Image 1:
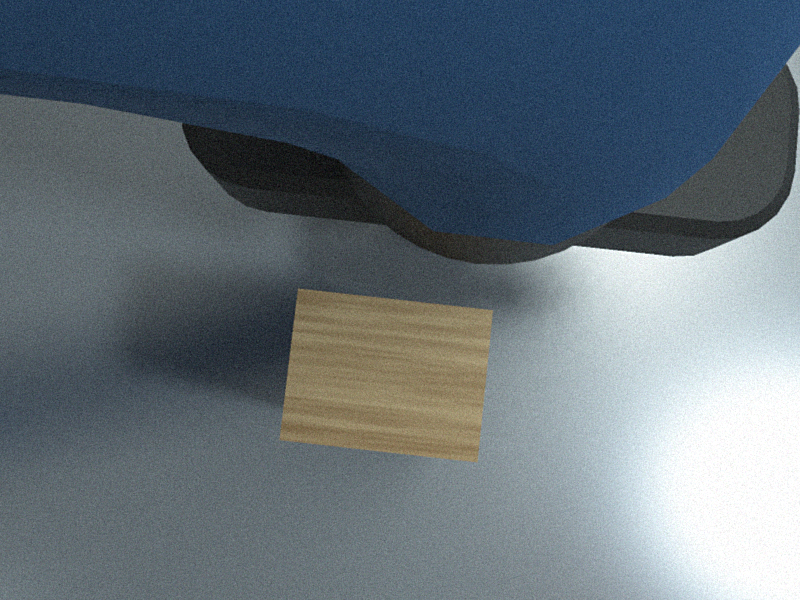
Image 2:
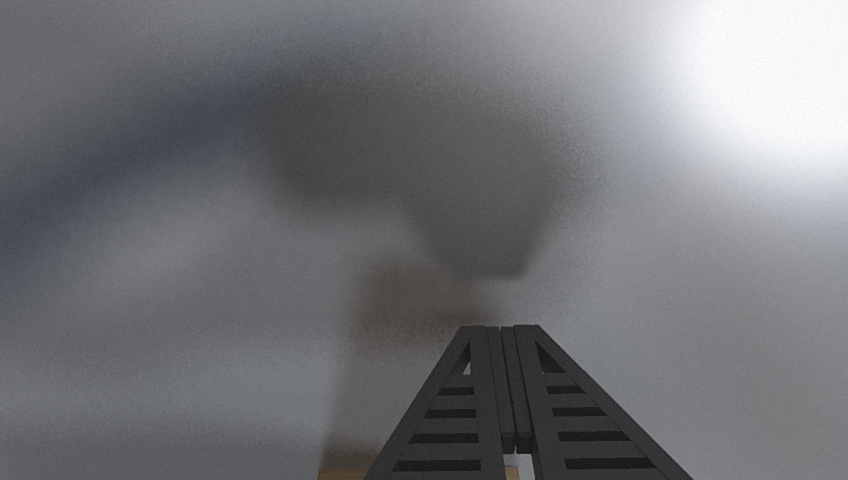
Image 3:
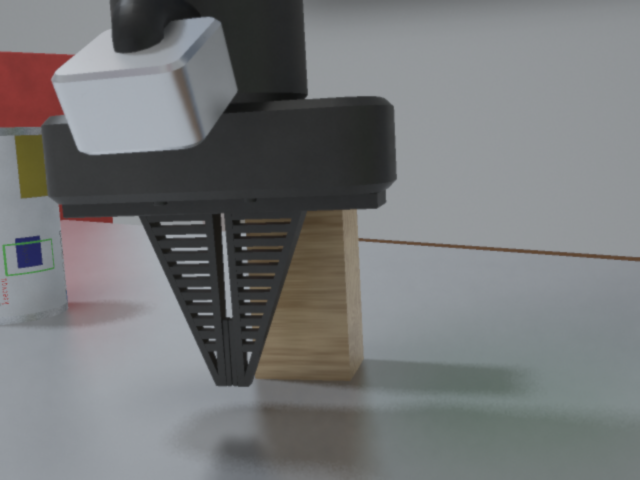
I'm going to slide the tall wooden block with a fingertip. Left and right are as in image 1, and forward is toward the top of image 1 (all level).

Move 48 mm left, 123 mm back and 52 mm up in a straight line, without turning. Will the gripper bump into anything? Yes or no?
Yes
